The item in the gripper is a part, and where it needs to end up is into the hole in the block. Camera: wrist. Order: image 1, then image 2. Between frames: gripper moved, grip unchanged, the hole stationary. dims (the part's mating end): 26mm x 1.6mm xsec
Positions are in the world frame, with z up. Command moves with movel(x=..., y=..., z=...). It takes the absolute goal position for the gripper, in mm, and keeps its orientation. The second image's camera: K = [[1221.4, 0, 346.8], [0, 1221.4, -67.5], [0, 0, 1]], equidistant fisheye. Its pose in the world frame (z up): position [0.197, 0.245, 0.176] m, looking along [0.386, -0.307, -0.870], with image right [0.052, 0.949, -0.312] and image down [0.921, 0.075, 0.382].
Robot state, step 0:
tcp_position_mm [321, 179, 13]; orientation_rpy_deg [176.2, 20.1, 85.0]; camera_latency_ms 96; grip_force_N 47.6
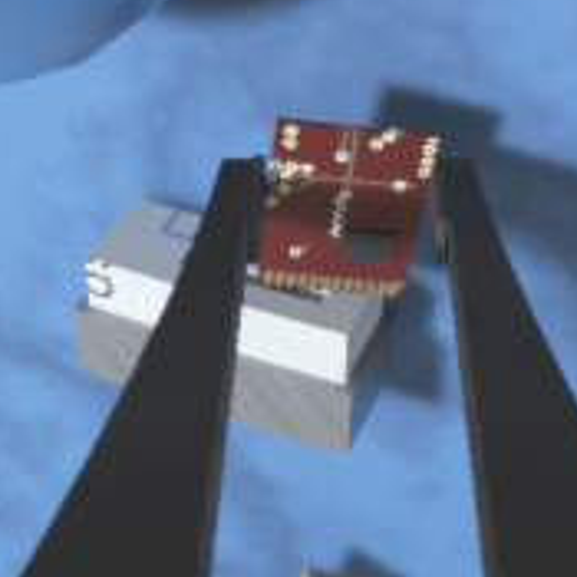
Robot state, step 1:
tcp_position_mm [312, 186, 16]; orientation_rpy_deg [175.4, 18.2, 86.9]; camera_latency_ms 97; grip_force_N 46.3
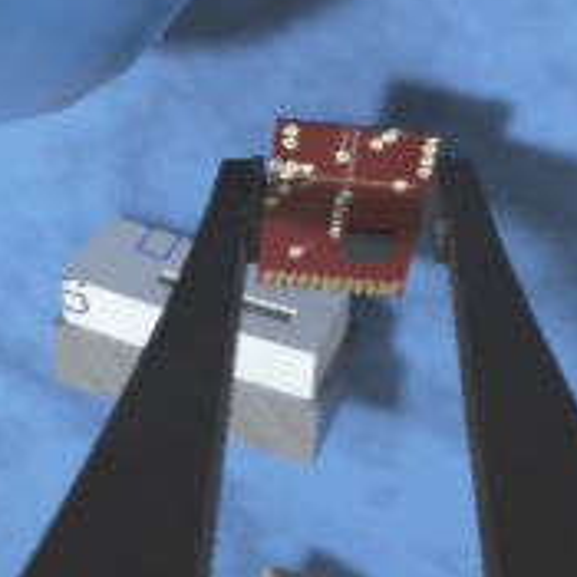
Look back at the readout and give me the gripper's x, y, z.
[312, 186, 16]

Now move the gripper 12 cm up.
movel(x=312, y=186, z=136)

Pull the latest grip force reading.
46.3 N

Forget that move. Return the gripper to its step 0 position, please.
movel(x=321, y=179, z=13)
